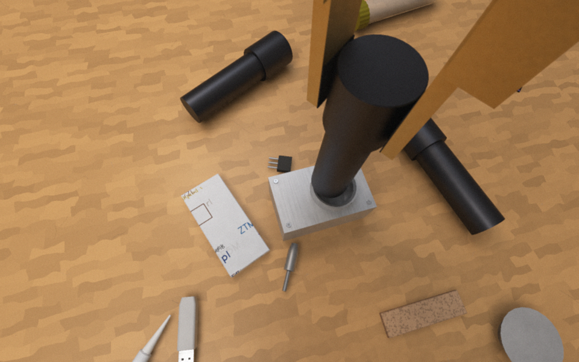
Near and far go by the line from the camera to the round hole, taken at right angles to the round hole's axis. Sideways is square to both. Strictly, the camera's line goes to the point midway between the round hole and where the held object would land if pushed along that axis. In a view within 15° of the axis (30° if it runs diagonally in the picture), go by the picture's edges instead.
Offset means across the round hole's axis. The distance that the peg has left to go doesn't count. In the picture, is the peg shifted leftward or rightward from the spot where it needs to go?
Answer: It's shifted leftward.
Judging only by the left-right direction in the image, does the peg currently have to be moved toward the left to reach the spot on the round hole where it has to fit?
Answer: No
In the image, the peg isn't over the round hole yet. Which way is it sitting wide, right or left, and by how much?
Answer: Left, 5.8 mm
